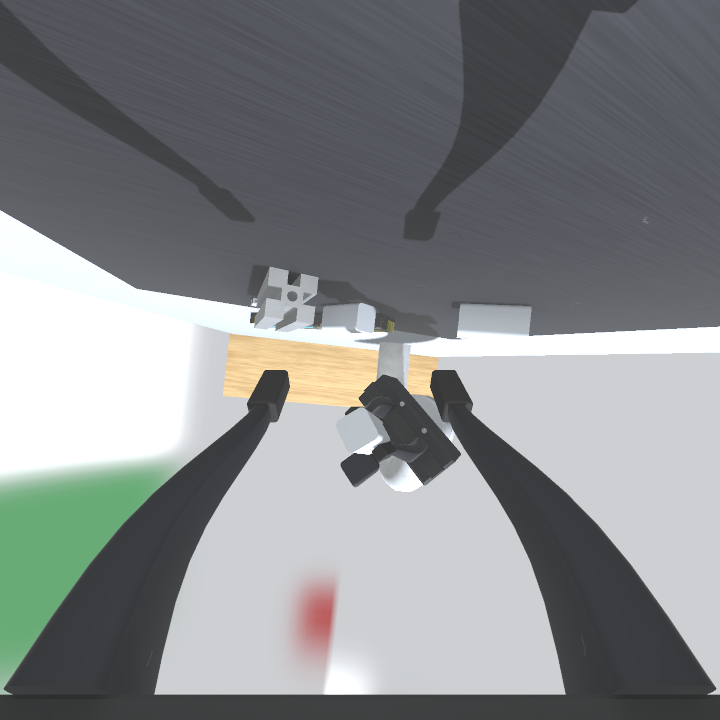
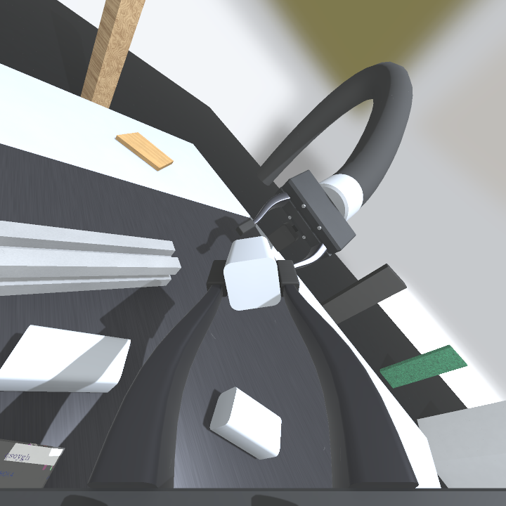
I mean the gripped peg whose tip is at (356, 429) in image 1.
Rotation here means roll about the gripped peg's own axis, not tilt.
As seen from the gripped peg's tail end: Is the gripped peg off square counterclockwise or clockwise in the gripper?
counterclockwise
